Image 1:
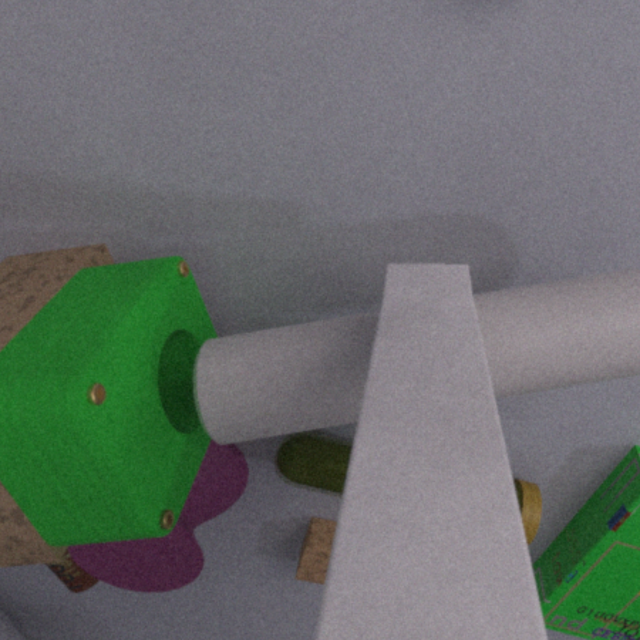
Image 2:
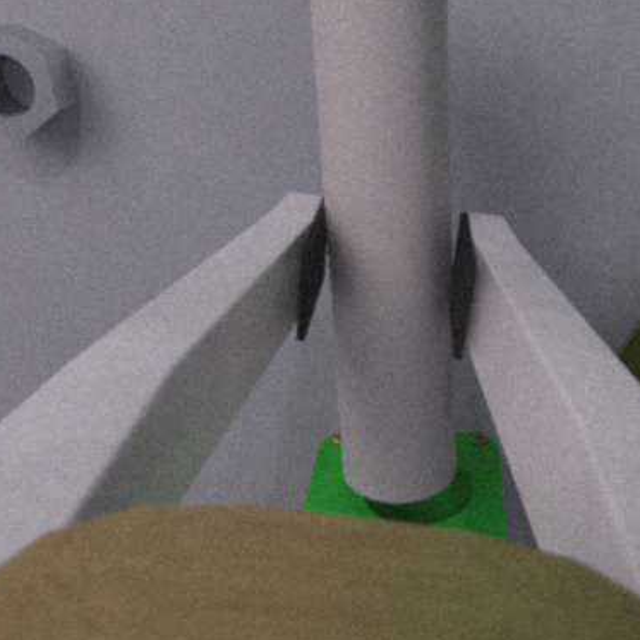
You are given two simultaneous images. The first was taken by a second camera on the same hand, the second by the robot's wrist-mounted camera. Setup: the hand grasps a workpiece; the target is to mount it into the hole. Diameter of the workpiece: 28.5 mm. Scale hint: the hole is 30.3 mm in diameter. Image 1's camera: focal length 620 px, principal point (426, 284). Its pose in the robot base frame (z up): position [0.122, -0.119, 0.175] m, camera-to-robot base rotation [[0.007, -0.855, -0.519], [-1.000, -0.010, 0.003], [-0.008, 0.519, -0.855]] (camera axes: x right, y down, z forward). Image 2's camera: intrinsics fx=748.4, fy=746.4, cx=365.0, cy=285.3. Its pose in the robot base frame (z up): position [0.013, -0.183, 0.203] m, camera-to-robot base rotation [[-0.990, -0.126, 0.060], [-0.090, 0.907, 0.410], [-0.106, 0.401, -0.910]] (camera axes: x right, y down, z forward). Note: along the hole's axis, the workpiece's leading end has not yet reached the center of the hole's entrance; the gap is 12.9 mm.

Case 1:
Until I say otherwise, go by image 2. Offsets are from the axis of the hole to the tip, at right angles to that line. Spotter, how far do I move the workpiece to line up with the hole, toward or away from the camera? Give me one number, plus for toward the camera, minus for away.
-10.8 mm
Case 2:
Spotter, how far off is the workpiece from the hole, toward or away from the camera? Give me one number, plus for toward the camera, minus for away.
+10.8 mm
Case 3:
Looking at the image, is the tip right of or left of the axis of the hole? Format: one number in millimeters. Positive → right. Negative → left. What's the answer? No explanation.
-4.5
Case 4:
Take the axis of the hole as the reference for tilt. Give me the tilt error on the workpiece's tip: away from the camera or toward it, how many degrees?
Toward the camera, 5°
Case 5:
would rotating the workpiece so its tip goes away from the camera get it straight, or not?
yes
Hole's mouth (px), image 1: (185, 380)
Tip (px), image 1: (212, 392)
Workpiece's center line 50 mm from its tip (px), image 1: (394, 361)
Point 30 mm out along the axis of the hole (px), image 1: (285, 369)
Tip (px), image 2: (399, 474)
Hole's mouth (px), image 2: (417, 487)
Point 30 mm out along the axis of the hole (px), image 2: (412, 394)
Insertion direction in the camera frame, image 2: [0.07, 0.92, 0.40]
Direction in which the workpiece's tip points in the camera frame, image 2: [0.05, 0.95, 0.31]
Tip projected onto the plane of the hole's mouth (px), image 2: (401, 514)
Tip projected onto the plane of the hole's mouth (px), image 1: (167, 397)
